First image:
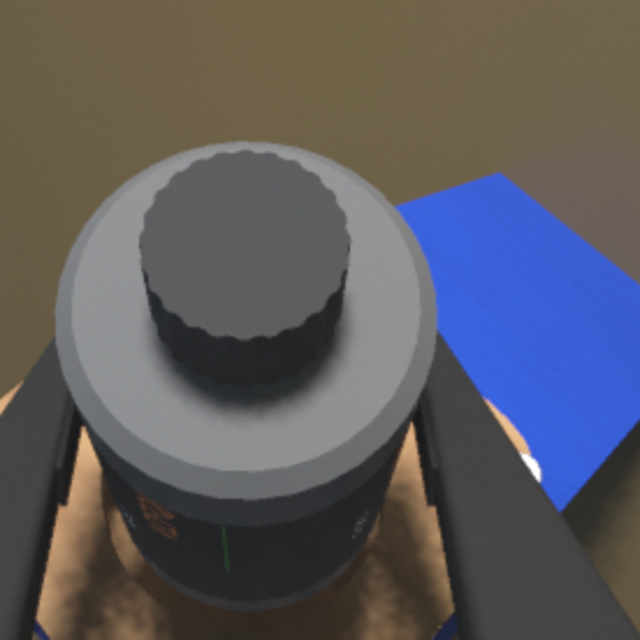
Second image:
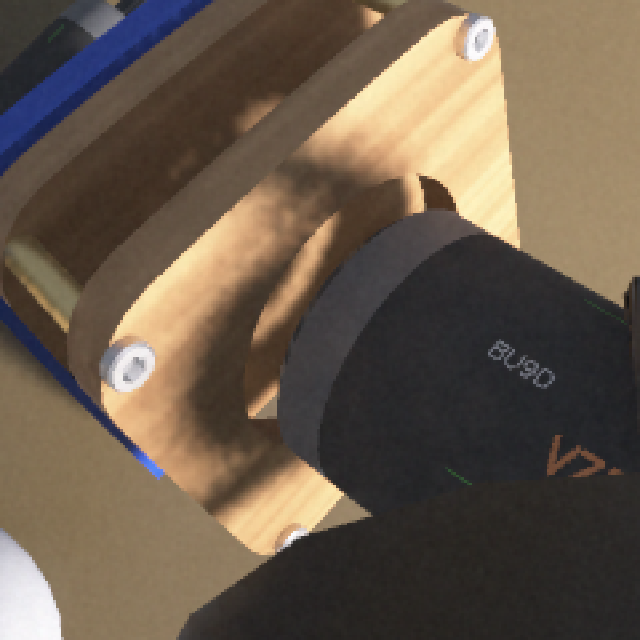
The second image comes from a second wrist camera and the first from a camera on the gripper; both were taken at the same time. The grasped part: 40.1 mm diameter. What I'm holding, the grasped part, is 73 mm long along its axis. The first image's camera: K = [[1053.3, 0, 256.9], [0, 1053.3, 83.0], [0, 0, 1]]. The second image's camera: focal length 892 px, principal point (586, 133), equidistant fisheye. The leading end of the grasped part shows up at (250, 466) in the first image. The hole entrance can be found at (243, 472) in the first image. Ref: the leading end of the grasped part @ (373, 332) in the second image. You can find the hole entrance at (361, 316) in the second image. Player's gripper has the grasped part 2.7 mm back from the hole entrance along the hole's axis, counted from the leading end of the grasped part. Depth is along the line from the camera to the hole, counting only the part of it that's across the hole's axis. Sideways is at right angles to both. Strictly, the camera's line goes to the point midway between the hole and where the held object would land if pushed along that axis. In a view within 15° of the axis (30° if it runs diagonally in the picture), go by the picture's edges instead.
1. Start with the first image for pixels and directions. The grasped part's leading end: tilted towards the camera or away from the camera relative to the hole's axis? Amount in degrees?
0.0 degrees
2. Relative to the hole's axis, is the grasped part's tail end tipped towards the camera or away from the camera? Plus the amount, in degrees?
0.0 degrees
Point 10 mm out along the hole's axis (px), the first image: (242, 452)
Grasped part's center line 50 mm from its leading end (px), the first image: (247, 334)
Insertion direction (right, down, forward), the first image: [0.00, 0.59, 0.81]
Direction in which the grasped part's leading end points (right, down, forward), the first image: [0.00, 0.59, 0.81]
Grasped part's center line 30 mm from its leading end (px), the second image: (552, 450)
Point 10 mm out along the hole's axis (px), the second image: (415, 353)
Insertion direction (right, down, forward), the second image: [-0.83, -0.41, 0.38]
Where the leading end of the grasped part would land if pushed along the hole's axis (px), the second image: (359, 322)
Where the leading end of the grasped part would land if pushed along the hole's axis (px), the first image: (250, 472)
